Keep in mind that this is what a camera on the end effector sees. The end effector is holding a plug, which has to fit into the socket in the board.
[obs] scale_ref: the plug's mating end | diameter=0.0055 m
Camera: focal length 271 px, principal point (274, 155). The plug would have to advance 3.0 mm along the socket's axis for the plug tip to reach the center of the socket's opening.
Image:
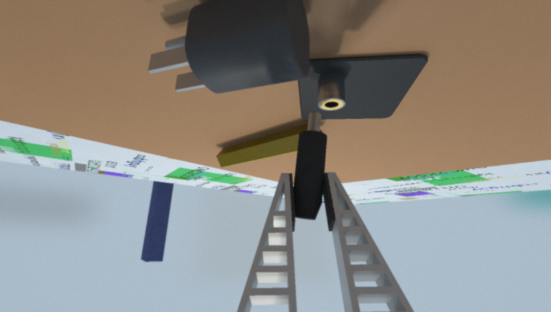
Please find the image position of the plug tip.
(315, 113)

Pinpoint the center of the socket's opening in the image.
(331, 104)

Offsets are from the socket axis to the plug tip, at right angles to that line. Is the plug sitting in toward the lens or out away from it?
out

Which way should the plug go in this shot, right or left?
It should go right.

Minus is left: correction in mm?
7.3 mm

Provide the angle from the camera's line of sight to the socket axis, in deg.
63.5°

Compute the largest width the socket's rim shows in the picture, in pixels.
14 px

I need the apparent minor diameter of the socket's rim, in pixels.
6 px

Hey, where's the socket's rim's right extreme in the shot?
(338, 104)

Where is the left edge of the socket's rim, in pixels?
(324, 104)

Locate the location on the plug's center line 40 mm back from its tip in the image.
(306, 201)

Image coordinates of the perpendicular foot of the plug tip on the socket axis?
(331, 110)

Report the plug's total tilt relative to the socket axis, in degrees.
5.1°

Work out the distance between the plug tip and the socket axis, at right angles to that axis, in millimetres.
7.6 mm
